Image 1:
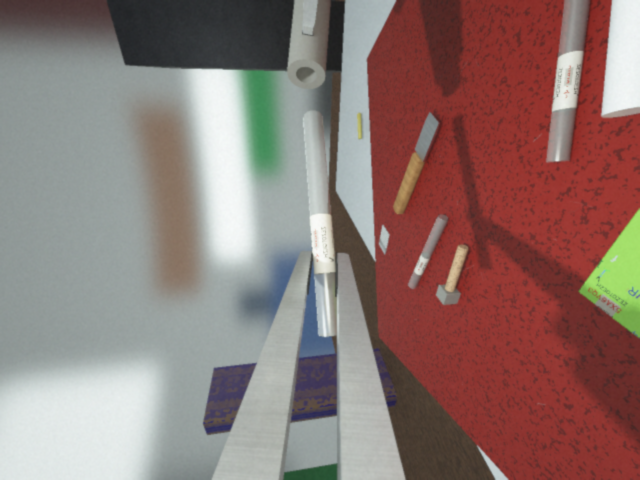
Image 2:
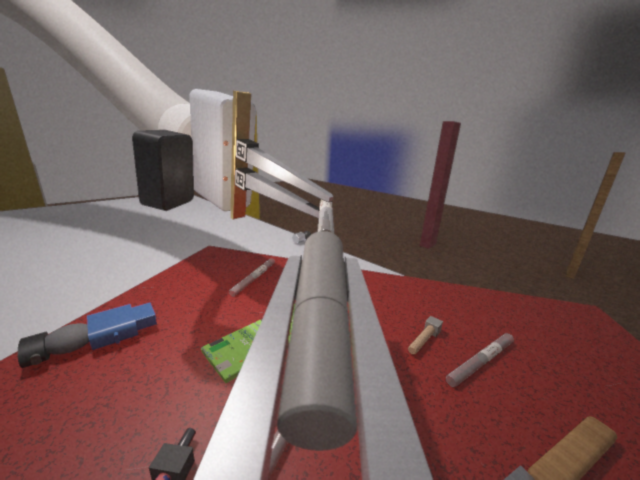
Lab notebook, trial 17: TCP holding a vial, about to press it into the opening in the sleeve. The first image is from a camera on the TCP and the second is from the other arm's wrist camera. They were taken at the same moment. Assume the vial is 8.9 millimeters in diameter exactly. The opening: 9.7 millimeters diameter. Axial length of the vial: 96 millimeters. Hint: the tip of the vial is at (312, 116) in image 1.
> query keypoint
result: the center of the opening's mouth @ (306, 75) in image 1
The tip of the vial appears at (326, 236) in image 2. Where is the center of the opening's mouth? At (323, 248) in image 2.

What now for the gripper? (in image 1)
Tilt the vial's tail end 8 deg left, pivoting on its tip. Move the vial 5 mm left and 1 mm closer to the camera. Then guide it straight in.
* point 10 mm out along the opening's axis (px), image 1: (304, 93)
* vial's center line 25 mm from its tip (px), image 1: (316, 166)
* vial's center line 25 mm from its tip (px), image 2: (326, 222)
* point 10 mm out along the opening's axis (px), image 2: (324, 238)
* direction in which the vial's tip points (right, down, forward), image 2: [-0.02, 0.35, -0.94]
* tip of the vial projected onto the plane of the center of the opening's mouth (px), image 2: (325, 256)
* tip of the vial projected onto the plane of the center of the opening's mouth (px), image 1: (315, 78)
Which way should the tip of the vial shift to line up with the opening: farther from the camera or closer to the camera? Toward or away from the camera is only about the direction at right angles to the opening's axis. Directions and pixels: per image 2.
closer
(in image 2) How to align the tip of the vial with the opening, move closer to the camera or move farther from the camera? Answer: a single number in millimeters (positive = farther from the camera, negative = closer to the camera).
-5
